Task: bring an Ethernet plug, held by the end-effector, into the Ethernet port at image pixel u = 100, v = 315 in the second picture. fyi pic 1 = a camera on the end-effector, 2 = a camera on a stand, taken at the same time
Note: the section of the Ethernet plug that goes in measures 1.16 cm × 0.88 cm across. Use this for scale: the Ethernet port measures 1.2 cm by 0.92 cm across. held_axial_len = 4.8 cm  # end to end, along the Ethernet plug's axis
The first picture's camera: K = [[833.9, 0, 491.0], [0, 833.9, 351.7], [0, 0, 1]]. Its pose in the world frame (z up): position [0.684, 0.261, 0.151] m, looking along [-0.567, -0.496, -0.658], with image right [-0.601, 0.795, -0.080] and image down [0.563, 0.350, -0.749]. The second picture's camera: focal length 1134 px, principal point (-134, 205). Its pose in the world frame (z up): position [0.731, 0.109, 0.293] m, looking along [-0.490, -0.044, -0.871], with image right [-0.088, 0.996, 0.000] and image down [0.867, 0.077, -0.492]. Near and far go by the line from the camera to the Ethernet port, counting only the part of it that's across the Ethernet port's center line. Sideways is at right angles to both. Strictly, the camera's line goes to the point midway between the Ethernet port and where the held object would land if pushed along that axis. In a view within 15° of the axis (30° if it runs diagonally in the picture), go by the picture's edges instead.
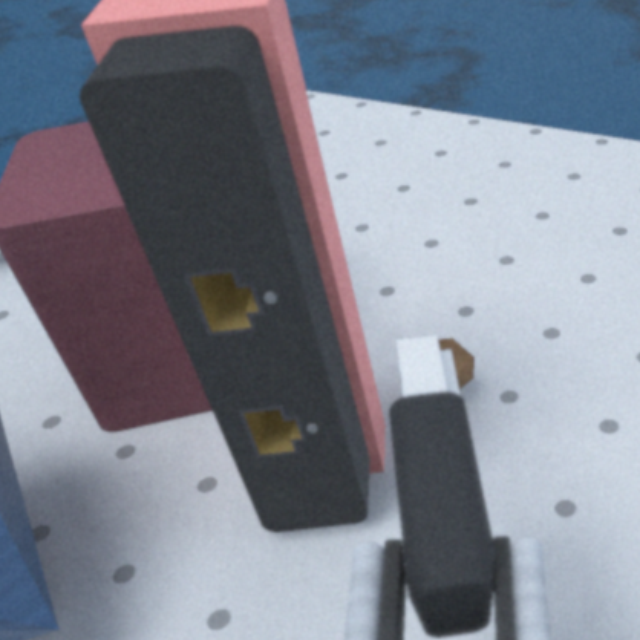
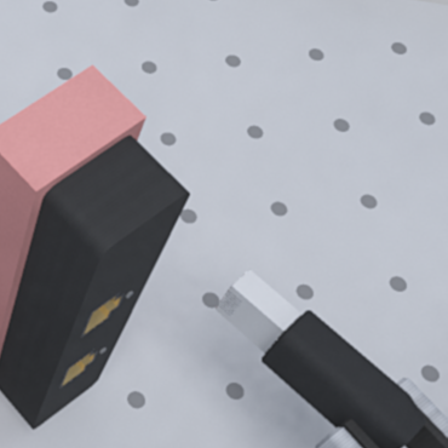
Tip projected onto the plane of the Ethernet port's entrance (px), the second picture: (197, 254)
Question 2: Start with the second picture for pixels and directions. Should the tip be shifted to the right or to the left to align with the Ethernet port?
Left
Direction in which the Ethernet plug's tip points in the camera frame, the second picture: [-0.66, -0.65, 0.36]
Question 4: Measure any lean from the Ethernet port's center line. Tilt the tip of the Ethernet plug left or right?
Right
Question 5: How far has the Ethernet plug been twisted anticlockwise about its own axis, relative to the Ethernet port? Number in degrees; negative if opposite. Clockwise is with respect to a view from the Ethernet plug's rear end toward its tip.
-4.6
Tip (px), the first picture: (418, 363)
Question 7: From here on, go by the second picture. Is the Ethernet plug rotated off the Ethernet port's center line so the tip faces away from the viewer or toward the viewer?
Toward
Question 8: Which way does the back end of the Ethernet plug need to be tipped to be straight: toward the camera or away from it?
The back end needs to be tipped toward the camera.
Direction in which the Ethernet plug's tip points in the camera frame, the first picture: [-0.17, -0.64, 0.75]
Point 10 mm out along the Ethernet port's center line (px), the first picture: (211, 340)
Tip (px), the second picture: (231, 289)
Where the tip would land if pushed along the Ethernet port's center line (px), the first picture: (418, 322)
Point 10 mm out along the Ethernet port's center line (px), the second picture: (131, 349)
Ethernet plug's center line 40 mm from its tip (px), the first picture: (448, 559)
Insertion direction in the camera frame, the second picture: [-0.59, -0.70, 0.40]
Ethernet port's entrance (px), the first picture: (221, 302)
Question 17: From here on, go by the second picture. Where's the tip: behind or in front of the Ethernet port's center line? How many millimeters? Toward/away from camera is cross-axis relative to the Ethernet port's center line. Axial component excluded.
Behind, 23 mm
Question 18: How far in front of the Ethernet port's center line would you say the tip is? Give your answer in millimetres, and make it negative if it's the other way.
-23
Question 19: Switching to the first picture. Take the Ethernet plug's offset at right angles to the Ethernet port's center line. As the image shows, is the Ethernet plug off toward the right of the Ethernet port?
Yes
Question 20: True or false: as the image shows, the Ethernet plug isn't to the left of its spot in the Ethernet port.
True
